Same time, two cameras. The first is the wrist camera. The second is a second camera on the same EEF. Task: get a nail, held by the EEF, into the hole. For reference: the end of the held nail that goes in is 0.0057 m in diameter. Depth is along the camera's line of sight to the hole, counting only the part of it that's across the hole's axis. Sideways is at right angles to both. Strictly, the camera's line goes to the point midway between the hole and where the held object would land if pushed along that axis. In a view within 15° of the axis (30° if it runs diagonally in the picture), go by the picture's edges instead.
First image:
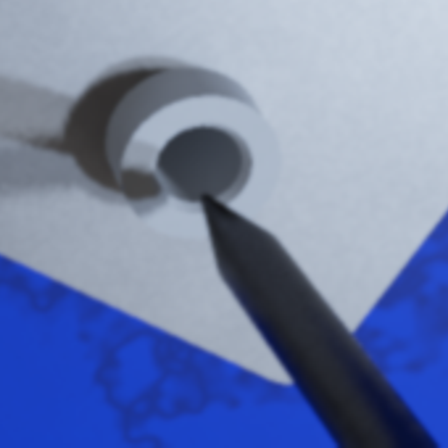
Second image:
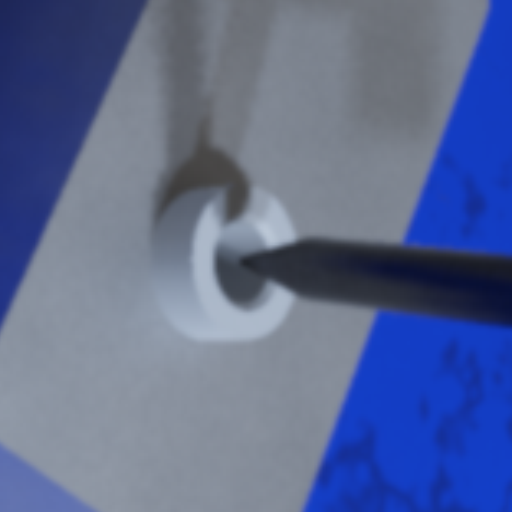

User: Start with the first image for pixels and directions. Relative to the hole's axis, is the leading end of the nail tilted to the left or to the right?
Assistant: left
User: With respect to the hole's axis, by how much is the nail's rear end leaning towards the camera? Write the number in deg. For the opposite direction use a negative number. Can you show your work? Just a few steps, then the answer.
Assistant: Leading end at [204, 197]
20 mm back along its center line: [321, 355]
If it were straight, that would be at [288, 347]
The difference has a component of 23.2 px further from the camera
At about 11.16 px/mm, that's 23.2 / 11.16 = 2.1 mm
Its rear end leans asin(2.1 / 20) = 6° that way, so its leading end points nearer to the camera
Final answer: -6
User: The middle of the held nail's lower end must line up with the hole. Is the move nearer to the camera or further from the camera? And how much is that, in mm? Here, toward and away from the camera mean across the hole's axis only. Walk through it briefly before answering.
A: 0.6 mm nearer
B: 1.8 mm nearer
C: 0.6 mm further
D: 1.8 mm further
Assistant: The first image: leading end at [204, 197], hole at [201, 168]
The second image: leading end at [243, 260], hole at [247, 262]
Let g be the gap along the axis, d the offset away from the first image's camera, and s the offset to the right in the first image
s ≈ -1.0 mm
In the first image it looks 2.2 mm out along the axis: 0.58 g + 0.81 d + 0.01 s = 2.2
In the second image it looks -0.4 mm out along the axis: 0.74 g - 0.62 d + 0.28 s = -0.4
Solving: g = 1.3 mm, d = 1.8 mm
Final answer: B
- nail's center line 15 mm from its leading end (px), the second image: [369, 275]
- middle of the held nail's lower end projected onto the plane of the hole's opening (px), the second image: [232, 261]
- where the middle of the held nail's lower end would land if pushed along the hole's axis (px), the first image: [199, 188]
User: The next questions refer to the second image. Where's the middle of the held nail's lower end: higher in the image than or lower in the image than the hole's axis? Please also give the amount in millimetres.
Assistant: 0.2 mm higher
